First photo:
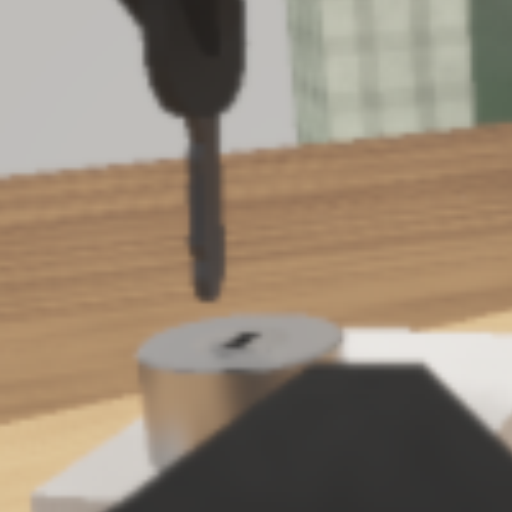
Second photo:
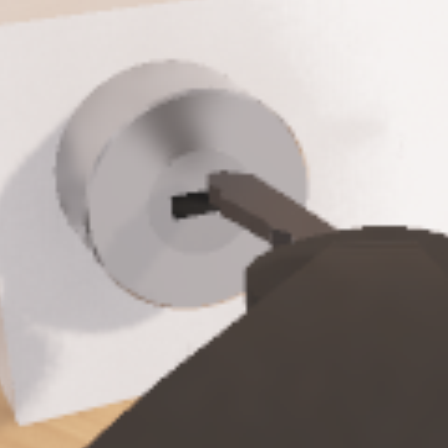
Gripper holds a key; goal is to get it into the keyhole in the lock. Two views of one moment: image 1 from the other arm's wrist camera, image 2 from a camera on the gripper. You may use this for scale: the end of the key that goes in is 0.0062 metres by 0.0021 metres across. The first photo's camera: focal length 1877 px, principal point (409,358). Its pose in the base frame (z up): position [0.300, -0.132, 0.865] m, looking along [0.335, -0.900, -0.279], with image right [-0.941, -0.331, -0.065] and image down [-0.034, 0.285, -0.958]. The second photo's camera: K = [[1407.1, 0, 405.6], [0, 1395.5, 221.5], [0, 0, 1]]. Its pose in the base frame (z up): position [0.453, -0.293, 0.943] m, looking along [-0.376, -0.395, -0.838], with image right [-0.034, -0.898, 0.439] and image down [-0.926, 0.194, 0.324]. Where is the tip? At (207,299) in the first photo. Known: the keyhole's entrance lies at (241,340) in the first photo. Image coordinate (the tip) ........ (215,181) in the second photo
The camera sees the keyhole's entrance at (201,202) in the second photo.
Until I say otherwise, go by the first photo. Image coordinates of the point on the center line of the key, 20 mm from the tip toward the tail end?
(200,137)
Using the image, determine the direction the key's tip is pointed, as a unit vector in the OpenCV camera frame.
[0.02, 0.98, 0.19]
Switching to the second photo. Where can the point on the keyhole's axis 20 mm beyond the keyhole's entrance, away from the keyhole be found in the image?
(266,265)
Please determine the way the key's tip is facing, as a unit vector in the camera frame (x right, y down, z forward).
[-0.53, -0.31, 0.79]
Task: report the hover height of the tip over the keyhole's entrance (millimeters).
5.1
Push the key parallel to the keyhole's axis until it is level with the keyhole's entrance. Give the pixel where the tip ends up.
(199,167)
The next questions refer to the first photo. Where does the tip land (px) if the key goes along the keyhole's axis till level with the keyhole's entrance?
(211,339)
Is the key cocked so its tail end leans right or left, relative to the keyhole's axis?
Right
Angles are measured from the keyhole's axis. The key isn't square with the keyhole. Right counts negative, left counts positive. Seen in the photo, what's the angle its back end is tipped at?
-3°
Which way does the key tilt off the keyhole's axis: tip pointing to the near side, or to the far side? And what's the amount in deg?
5° to the near side
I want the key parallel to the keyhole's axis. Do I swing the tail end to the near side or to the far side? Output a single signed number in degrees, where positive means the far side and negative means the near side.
-5
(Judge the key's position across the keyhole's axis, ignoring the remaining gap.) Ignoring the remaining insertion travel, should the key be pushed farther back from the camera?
No.
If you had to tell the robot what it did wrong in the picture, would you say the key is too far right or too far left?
I'd say it's too far left.
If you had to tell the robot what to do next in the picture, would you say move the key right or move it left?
I'd say move it right.
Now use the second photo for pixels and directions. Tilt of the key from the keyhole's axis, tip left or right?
Left
